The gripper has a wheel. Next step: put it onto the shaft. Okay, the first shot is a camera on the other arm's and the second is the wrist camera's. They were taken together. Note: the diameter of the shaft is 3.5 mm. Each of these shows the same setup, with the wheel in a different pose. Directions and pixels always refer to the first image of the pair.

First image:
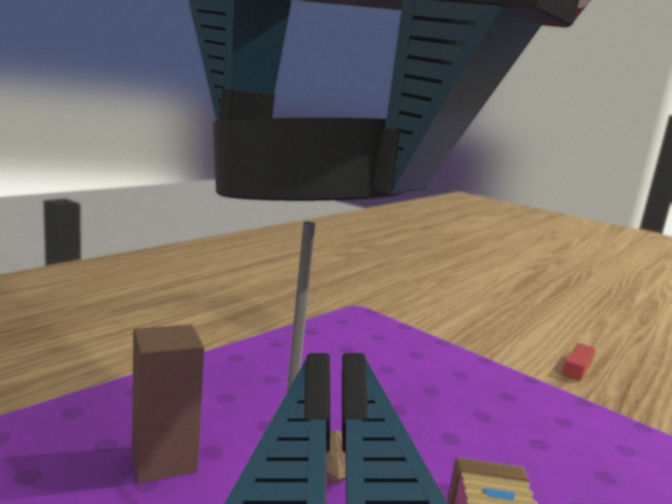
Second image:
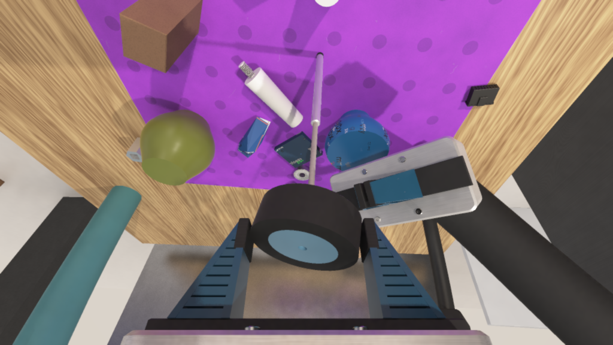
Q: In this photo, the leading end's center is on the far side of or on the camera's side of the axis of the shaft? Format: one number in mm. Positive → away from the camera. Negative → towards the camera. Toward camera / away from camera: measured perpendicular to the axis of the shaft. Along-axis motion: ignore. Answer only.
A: -1

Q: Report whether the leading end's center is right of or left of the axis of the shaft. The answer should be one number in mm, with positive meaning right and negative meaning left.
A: 0

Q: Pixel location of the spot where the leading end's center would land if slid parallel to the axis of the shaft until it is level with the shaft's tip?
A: (308,223)

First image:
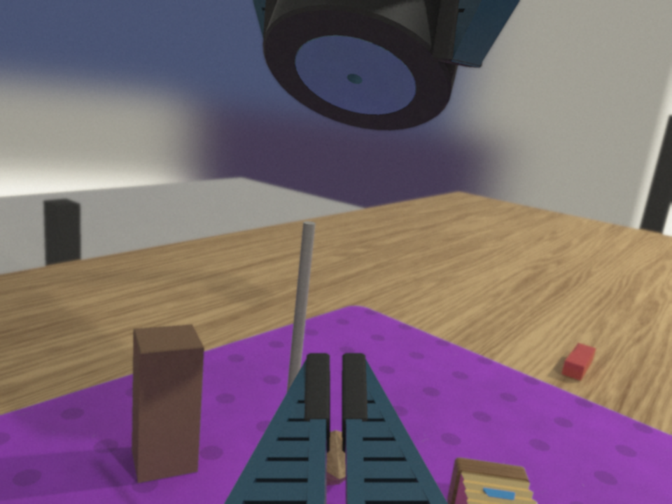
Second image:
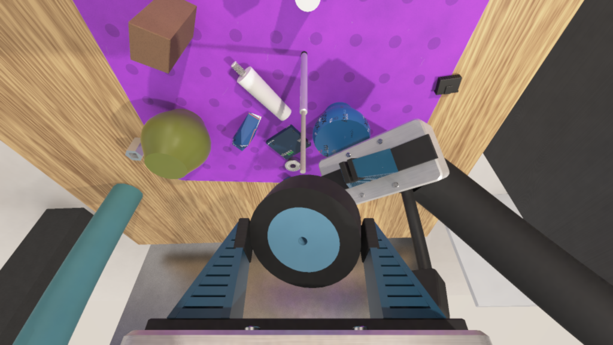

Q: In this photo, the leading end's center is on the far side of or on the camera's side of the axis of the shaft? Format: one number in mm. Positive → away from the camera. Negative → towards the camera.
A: +3

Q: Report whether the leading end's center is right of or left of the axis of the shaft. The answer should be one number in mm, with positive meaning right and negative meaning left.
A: +8

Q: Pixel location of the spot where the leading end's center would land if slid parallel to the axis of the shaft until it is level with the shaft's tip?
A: (338,223)

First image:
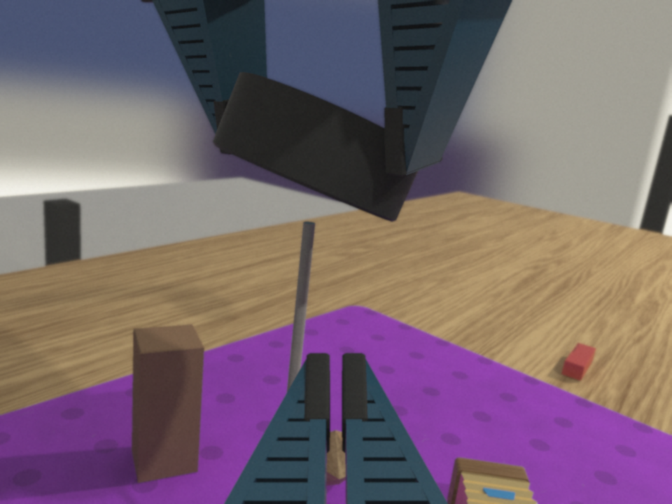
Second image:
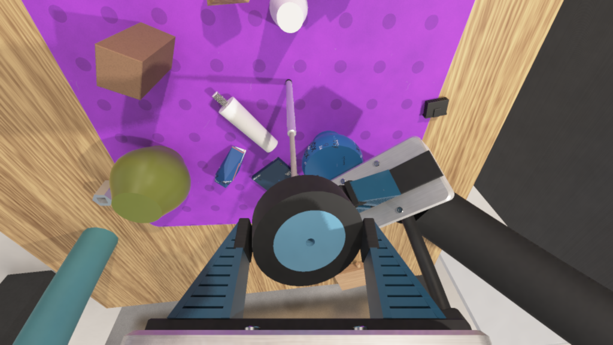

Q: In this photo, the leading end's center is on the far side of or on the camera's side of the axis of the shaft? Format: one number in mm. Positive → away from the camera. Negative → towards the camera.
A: -7

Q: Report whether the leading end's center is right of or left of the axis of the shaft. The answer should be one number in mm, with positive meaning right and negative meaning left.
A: -2

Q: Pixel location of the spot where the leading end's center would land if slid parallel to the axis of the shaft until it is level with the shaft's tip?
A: (300,228)

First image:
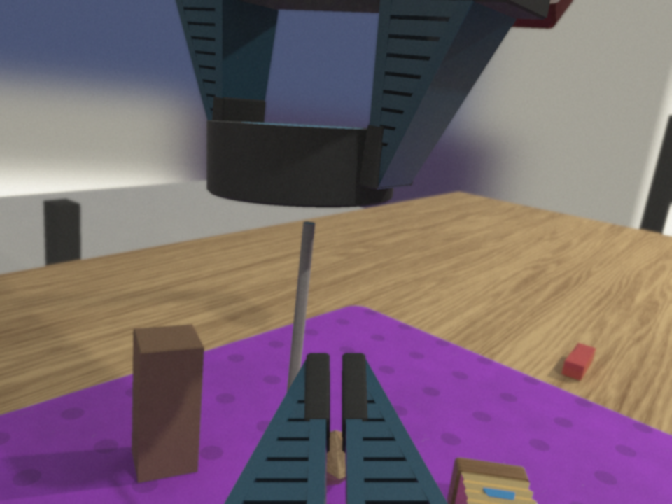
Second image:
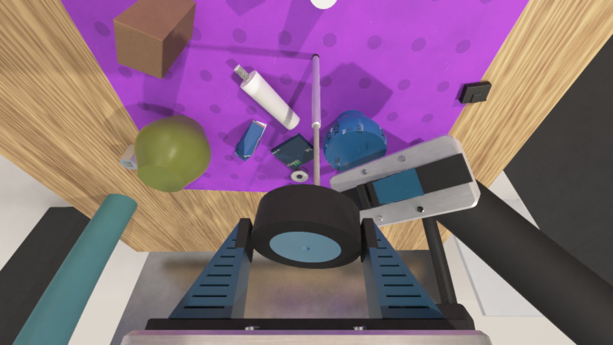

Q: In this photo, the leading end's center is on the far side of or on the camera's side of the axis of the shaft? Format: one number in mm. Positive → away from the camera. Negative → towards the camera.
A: +3

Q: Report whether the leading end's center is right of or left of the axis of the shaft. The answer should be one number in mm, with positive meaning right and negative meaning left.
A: -3

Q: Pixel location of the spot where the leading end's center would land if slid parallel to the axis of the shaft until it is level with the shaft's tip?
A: (298,219)
